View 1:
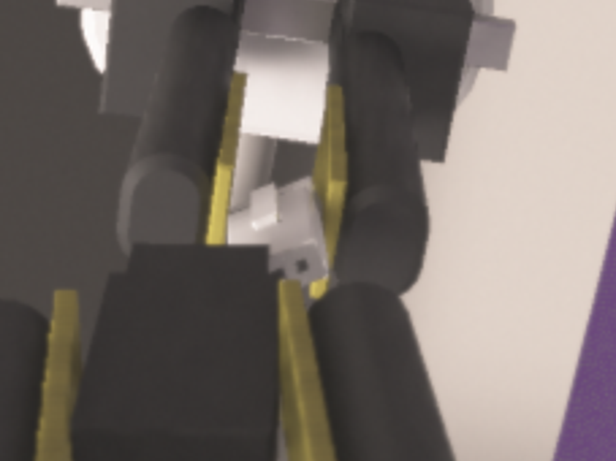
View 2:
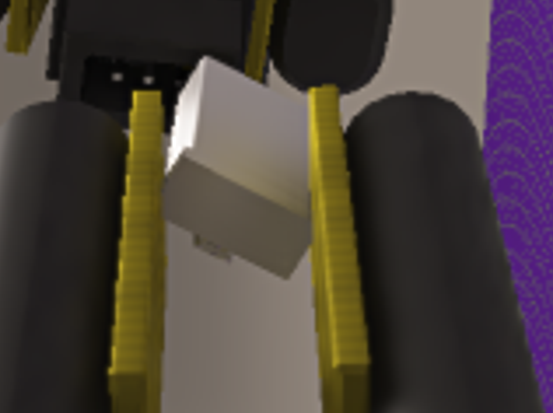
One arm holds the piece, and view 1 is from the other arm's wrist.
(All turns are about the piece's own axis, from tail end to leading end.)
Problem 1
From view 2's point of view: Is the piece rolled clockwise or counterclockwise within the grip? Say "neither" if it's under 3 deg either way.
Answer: clockwise
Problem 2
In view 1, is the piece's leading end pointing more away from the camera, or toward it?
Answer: toward
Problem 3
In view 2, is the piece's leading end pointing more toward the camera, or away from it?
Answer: away
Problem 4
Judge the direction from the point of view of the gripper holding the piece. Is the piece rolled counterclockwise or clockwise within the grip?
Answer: clockwise
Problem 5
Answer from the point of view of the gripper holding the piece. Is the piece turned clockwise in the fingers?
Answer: yes
